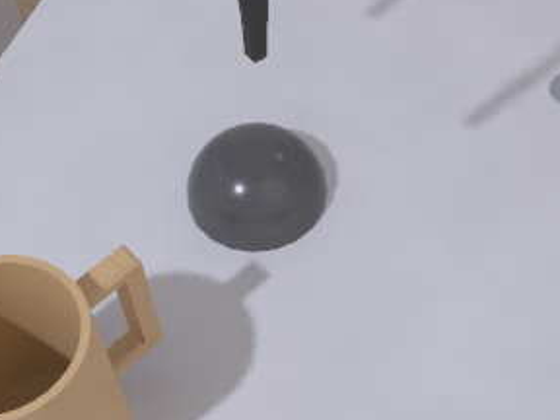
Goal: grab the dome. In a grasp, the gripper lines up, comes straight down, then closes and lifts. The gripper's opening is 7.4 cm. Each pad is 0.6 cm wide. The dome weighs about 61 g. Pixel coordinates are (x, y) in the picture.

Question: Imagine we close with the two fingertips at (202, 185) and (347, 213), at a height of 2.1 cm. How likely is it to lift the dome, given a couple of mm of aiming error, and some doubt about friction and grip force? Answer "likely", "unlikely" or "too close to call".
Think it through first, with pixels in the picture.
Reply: Way in: a finger hits the dome at (202, 177).
Answer: unlikely
